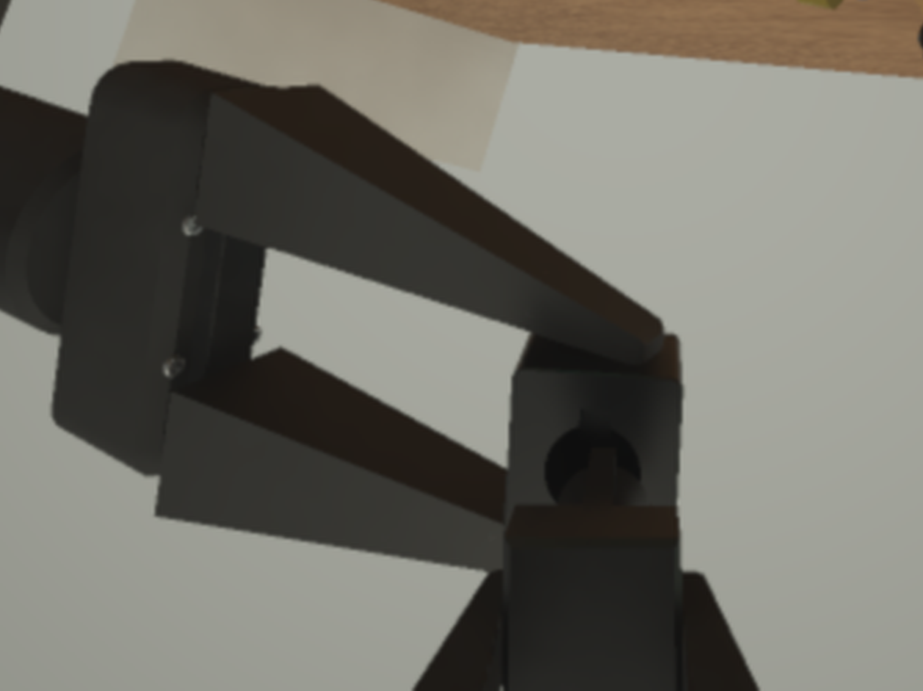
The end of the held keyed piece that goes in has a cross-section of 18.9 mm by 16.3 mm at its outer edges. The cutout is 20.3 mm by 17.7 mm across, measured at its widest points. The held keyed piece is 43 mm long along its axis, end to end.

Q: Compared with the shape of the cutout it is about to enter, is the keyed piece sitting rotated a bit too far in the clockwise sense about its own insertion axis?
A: No
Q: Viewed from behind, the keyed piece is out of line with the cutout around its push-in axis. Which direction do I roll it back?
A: Clockwise
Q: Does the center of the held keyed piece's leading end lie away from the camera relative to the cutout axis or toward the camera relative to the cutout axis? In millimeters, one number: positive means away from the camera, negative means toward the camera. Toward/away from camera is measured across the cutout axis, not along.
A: +1
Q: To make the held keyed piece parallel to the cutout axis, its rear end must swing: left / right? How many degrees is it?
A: 0°
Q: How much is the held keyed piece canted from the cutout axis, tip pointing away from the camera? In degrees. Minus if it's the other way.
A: +10
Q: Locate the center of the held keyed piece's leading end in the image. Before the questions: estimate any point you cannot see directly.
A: (603, 513)
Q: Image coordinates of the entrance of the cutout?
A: (592, 472)
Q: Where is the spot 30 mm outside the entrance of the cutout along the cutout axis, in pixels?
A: (577, 573)
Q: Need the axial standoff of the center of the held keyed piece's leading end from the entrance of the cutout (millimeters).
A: 11 mm
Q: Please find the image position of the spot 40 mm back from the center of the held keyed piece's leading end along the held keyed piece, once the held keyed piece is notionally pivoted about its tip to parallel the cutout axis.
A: (584, 684)
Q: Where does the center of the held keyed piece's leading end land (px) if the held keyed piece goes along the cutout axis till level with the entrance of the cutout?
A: (607, 481)
